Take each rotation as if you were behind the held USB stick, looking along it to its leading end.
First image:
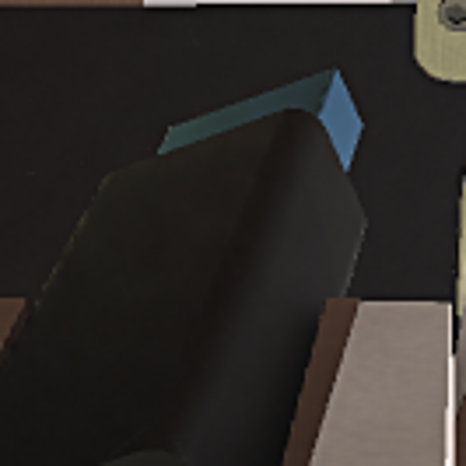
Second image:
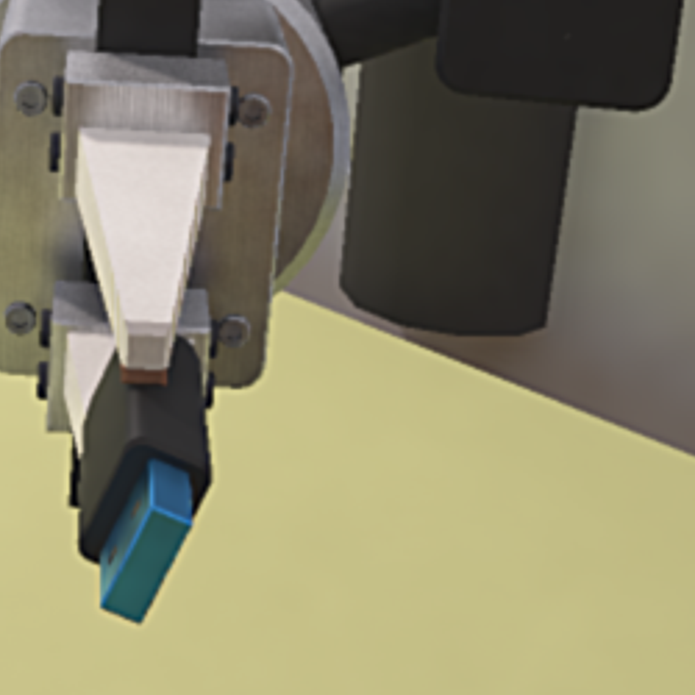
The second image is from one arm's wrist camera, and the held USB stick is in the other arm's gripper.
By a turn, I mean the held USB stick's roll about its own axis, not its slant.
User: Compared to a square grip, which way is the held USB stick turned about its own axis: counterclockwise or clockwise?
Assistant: counterclockwise
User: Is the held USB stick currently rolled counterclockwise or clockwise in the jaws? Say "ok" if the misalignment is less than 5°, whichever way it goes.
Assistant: counterclockwise
